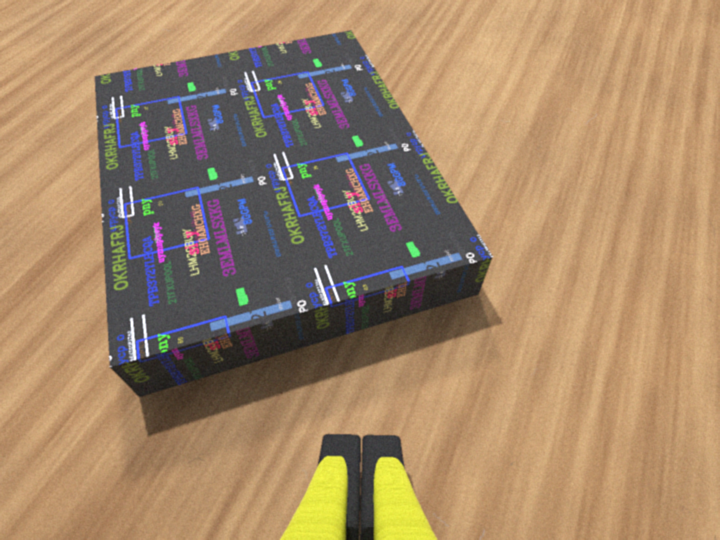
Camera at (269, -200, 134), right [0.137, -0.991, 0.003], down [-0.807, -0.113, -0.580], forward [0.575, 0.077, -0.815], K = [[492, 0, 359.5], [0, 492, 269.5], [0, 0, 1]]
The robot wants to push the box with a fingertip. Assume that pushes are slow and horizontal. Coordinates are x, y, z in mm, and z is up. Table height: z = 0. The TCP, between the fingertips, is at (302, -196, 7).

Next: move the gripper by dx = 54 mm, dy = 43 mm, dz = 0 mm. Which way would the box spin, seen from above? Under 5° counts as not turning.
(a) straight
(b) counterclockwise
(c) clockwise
c

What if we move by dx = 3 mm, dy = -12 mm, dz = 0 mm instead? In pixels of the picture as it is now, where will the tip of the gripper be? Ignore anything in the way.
(408, 452)

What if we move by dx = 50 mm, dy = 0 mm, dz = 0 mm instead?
(383, 289)

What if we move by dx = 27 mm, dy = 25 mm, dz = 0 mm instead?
(285, 349)

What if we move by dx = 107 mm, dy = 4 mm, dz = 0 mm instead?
(388, 163)

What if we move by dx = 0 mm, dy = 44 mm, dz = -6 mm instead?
(198, 440)
